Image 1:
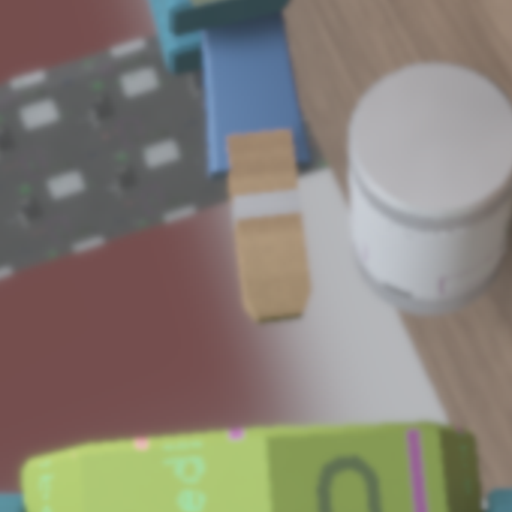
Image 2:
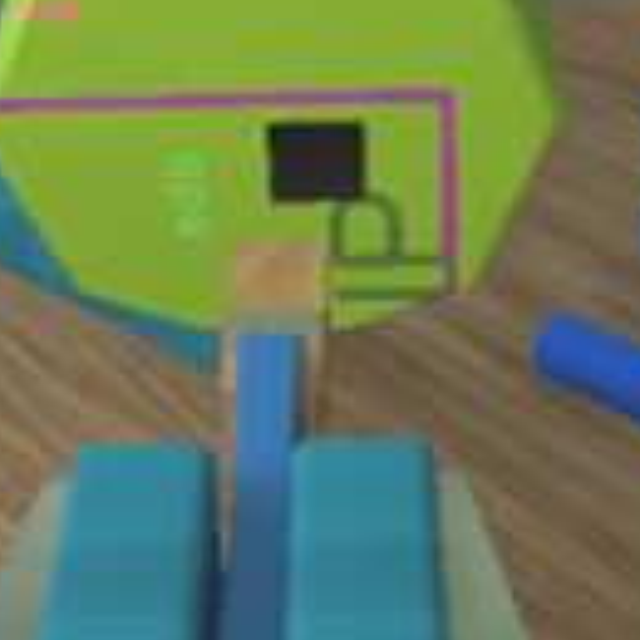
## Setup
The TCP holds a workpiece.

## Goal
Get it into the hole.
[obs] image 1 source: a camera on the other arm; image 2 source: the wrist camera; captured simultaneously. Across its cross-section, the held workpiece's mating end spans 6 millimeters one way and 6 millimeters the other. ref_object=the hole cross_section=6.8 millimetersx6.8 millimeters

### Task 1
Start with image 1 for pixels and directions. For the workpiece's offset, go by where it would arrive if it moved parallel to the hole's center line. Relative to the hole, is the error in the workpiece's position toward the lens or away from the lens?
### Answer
Toward the lens
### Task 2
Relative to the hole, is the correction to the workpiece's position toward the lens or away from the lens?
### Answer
Away from the lens
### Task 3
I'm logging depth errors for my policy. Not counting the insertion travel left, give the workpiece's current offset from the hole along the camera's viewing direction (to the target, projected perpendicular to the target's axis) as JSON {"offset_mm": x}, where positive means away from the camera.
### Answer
{"offset_mm": -2}
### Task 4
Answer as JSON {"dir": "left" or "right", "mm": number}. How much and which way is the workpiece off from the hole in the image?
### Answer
{"dir": "right", "mm": 1}
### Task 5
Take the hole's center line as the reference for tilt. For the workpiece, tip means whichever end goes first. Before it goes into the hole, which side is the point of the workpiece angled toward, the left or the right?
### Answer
It's angled toward the right.
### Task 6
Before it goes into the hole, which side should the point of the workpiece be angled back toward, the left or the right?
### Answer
It should be angled back toward the left.
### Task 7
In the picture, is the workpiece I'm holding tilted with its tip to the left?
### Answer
No
